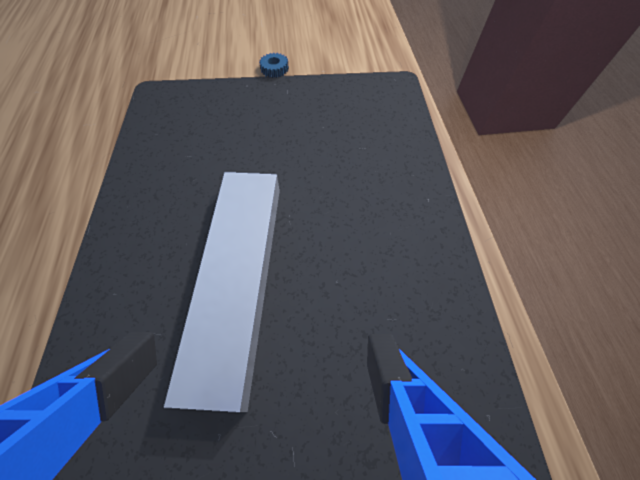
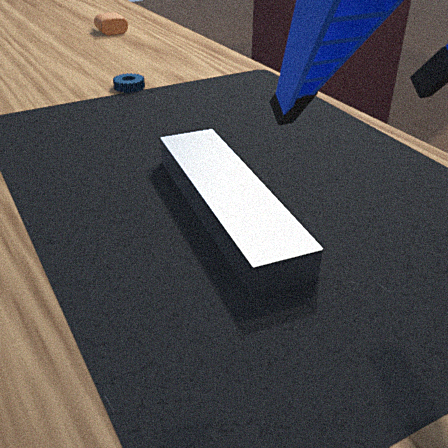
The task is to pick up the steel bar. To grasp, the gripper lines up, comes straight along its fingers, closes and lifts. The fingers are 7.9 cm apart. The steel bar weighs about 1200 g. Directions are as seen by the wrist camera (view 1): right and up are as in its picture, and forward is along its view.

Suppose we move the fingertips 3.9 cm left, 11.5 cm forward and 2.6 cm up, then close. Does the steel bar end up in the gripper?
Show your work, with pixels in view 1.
Open fingertips: (184, 259) and (290, 260)
Their height above the table: 1.1 cm
Way in: clear.
The fingers overlap it by 1.9 cm from their tips.
Width at the pads: 4.3 cm
Once gripped, the pads press on it head-on.
Weight: about 1200 g
Center of mass: (234, 275)
The pads can hold that.
Answer: Yes.
